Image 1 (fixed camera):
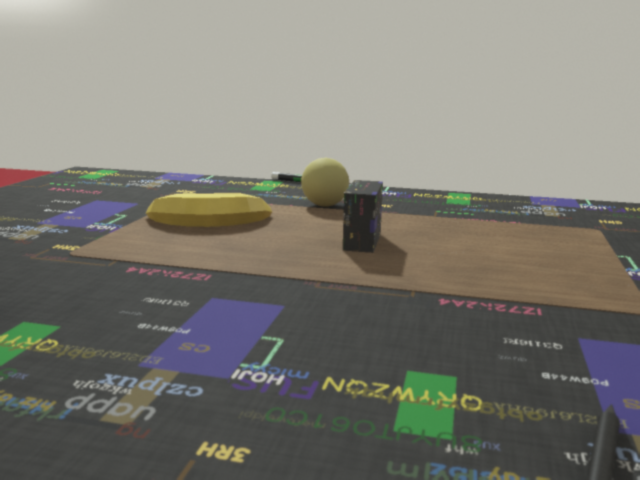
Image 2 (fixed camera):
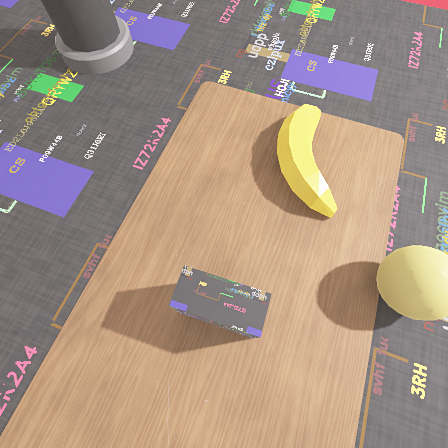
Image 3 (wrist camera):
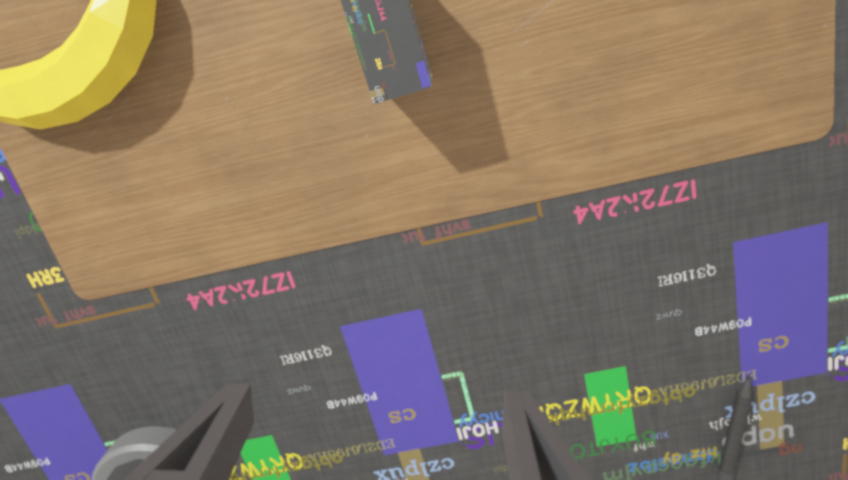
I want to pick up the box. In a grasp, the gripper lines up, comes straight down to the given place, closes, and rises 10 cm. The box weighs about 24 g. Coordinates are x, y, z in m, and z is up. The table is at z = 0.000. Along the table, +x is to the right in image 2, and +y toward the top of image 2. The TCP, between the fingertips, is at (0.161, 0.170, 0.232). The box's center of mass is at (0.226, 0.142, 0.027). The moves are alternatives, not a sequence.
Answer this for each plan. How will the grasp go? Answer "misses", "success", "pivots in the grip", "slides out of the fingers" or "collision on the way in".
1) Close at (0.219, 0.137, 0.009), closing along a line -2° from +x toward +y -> collision on the way in
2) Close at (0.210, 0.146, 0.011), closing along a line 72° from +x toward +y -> success
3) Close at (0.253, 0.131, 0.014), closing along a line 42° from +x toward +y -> slides out of the fingers
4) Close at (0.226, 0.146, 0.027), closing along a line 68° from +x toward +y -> success
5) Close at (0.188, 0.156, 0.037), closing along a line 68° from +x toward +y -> misses
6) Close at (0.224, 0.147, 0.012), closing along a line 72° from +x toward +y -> success
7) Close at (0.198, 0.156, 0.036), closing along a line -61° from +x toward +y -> collision on the way in
